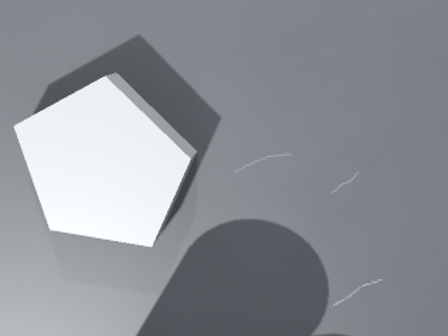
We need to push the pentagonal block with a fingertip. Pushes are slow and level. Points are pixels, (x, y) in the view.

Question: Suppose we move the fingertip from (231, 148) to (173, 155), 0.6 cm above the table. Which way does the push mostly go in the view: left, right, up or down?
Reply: left

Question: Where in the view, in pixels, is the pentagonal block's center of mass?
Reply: (108, 166)

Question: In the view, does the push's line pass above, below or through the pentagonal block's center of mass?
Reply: Through it

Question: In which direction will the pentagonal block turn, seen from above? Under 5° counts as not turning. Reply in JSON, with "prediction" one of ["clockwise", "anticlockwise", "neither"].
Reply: {"prediction": "neither"}
